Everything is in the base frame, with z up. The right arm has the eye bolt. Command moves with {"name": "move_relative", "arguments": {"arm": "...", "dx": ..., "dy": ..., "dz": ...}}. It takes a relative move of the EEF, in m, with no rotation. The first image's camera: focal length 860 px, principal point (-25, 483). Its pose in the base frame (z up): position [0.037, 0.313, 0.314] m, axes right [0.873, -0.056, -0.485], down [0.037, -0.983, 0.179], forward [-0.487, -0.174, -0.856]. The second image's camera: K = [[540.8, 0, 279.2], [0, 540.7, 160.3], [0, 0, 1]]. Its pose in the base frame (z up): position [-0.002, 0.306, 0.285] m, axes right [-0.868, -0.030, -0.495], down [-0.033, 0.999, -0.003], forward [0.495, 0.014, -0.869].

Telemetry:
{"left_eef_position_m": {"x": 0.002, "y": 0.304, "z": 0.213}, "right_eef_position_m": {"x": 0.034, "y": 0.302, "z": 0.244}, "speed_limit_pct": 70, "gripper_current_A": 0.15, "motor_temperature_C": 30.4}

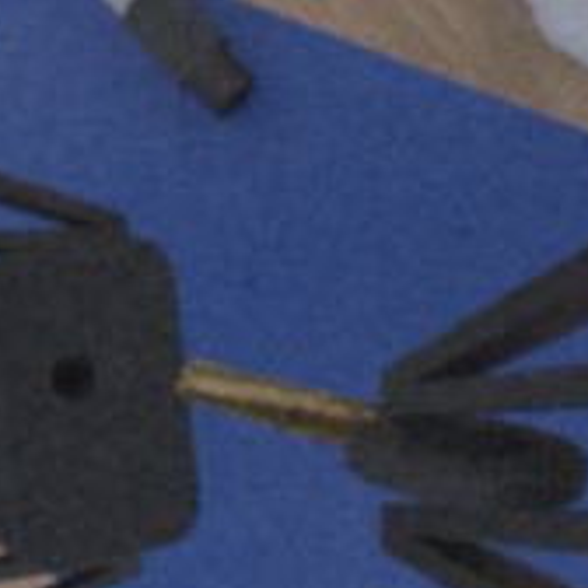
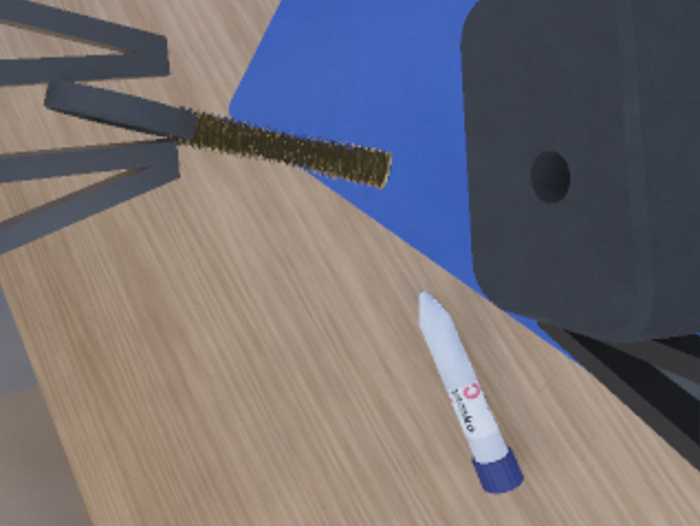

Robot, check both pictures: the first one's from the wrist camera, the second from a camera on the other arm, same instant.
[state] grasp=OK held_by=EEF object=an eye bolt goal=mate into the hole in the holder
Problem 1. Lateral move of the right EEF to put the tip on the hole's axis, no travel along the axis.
{"name": "move_relative", "arguments": {"arm": "right", "dx": -0.004, "dy": 0.001, "dz": 0.004}}

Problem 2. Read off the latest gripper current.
0.15 A
